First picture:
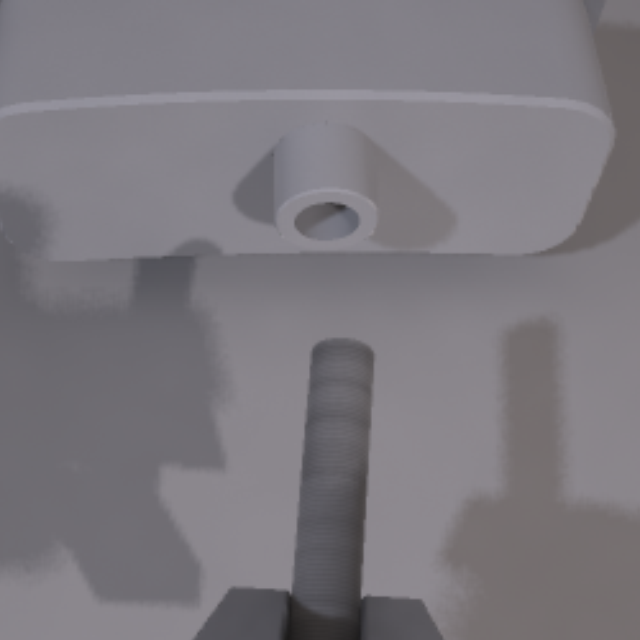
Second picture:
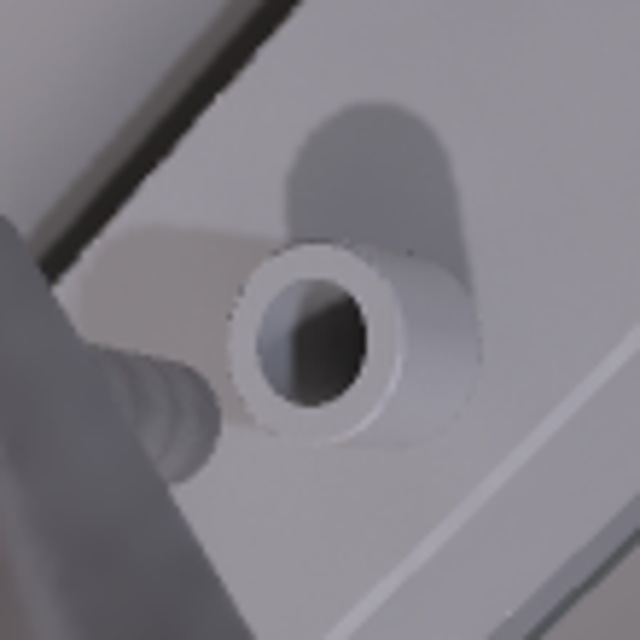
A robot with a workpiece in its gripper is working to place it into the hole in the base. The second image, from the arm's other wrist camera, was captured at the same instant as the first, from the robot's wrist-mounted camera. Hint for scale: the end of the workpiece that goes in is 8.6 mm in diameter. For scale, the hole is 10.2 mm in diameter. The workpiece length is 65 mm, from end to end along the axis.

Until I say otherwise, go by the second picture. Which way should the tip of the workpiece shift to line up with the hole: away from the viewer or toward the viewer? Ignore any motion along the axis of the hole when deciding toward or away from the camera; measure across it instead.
Away
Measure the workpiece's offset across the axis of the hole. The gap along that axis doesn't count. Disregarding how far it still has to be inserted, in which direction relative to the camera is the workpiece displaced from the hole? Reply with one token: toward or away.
toward
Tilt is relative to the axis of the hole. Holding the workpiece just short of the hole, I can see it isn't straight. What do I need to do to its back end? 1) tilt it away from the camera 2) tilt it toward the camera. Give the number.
1
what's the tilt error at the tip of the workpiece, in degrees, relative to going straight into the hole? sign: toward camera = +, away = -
-5°
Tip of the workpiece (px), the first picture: [343, 354]
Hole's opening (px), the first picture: [327, 222]
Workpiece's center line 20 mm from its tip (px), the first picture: [333, 488]
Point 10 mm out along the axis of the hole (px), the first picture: [329, 274]
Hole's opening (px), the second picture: [311, 342]
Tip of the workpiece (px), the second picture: [164, 424]
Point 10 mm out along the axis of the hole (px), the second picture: [244, 334]
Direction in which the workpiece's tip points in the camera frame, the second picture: [0.56, 0.13, 0.82]
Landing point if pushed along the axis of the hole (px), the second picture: [373, 435]
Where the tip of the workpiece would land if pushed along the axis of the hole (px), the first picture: [334, 186]
